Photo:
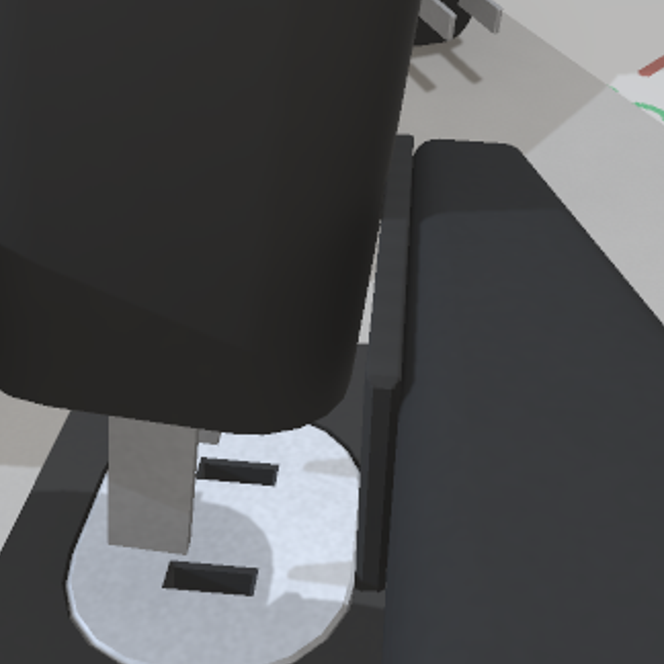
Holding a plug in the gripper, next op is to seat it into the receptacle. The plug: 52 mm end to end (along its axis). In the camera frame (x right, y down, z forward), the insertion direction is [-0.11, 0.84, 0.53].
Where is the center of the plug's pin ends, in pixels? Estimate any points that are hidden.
[168, 488]
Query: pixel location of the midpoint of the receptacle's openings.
[225, 521]
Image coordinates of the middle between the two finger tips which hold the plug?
[192, 210]
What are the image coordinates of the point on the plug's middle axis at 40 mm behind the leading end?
[194, 47]
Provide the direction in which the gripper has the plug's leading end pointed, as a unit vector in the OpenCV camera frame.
[-0.18, 0.83, 0.52]
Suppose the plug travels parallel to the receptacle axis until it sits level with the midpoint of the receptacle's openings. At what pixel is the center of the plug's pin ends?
[170, 534]
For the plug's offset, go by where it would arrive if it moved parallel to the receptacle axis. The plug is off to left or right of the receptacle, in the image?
Left
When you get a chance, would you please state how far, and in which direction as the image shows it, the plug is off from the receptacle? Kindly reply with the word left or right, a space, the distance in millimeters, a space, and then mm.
left 4.9 mm
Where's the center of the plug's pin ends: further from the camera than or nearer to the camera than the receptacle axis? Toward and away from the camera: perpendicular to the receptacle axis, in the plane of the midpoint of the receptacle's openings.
Nearer
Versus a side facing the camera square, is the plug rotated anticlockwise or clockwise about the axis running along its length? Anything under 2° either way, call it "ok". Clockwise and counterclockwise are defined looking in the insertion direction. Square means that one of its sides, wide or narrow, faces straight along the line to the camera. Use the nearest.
Clockwise
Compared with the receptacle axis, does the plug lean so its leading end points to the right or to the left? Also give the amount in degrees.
Left, 4°
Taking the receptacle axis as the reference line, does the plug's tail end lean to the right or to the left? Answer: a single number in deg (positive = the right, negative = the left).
4
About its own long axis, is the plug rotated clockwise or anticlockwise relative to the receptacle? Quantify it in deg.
0°
